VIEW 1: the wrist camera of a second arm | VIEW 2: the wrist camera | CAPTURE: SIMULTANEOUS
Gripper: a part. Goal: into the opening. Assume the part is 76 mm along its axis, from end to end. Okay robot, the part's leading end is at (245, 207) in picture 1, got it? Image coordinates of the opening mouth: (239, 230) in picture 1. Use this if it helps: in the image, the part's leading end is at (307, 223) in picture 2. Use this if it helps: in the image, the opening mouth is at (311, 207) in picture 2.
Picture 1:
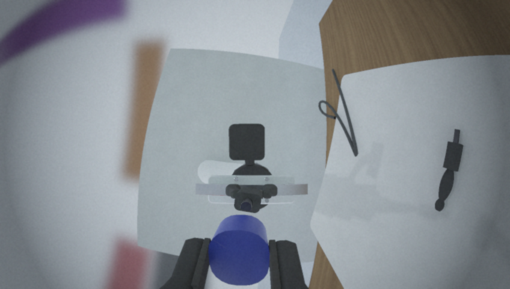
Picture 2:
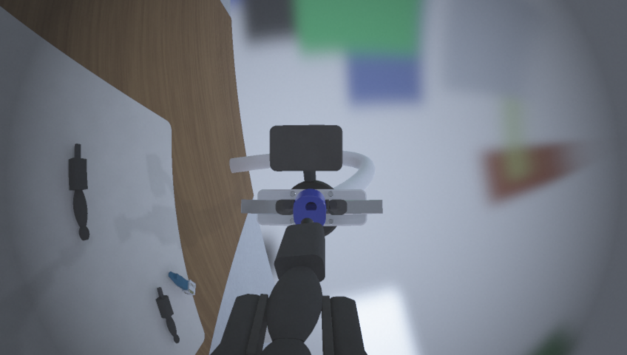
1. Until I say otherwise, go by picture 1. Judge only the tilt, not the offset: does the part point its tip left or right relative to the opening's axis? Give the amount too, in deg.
3° left
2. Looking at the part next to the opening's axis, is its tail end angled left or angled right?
Right
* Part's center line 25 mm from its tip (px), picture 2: (302, 252)
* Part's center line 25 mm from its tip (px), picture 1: (248, 198)
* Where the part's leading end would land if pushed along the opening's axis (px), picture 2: (309, 204)
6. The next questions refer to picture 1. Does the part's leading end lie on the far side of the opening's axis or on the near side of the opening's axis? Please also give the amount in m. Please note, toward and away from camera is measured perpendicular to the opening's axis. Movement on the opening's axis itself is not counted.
0.002 m to the near side
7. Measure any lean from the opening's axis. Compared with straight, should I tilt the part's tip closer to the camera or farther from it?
Farther from the camera.
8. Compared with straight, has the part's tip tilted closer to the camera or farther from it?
Closer to the camera.
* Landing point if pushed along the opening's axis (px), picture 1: (242, 227)
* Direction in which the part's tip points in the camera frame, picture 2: [0.04, -0.24, 0.97]
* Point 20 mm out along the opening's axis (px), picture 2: (310, 219)
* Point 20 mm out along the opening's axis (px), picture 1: (242, 214)
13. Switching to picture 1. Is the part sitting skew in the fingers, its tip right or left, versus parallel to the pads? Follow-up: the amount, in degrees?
3° left
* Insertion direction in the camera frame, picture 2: [0.01, -0.19, 0.98]
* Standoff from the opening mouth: 0.029 m
